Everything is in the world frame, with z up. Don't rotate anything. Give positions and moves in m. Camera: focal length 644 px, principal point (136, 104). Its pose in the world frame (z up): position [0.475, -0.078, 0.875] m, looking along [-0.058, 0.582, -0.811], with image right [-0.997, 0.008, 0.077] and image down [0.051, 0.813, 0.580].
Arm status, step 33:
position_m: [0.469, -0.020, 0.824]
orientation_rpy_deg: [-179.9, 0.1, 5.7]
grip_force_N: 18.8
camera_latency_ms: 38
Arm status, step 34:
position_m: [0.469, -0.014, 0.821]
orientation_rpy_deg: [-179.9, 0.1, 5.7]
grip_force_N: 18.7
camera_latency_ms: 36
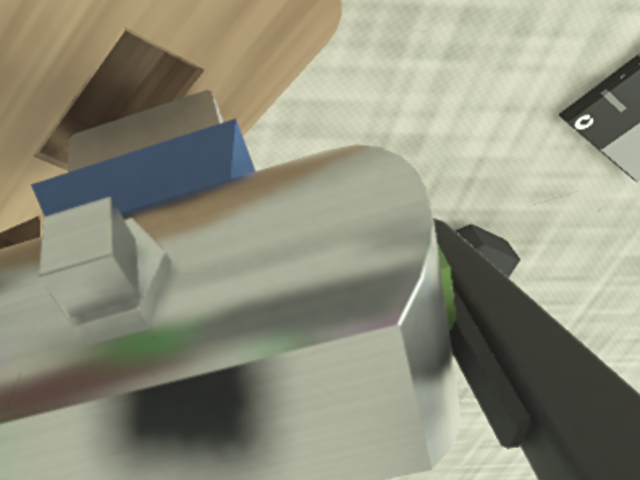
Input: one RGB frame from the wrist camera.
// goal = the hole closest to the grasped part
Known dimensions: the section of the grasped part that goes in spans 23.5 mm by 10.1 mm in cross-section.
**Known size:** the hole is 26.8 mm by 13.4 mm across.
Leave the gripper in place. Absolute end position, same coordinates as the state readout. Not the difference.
[0.469, -0.014, 0.821]
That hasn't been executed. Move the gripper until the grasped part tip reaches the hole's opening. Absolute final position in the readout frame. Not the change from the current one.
[0.474, -0.016, 0.818]
